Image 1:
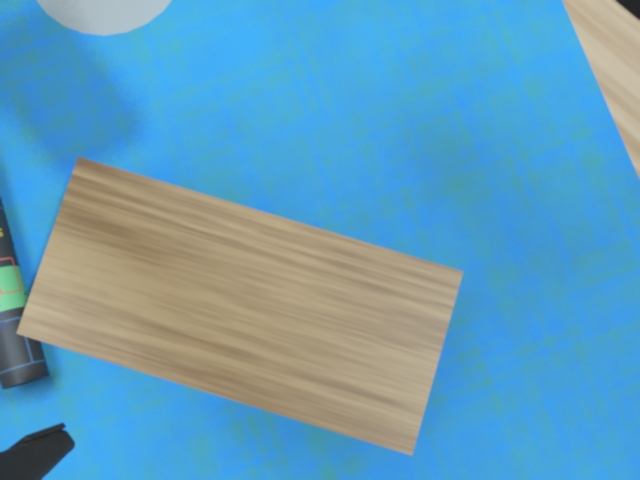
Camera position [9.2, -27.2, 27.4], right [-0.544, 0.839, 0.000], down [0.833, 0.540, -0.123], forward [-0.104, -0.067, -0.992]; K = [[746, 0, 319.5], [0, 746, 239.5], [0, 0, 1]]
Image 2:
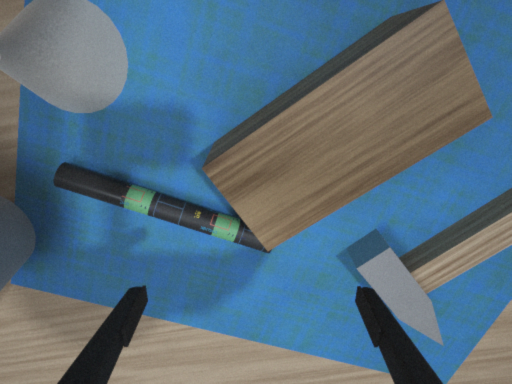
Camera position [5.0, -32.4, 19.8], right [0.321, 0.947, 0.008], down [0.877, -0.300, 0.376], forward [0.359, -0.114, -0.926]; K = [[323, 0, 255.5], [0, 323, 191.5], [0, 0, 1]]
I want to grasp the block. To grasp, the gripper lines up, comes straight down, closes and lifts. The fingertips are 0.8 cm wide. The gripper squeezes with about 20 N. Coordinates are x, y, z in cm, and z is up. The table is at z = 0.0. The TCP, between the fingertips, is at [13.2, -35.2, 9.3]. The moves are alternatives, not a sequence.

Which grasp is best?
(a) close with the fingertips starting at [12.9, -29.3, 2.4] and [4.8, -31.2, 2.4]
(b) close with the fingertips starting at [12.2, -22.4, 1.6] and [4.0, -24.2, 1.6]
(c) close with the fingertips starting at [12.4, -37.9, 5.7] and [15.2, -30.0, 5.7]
(a)
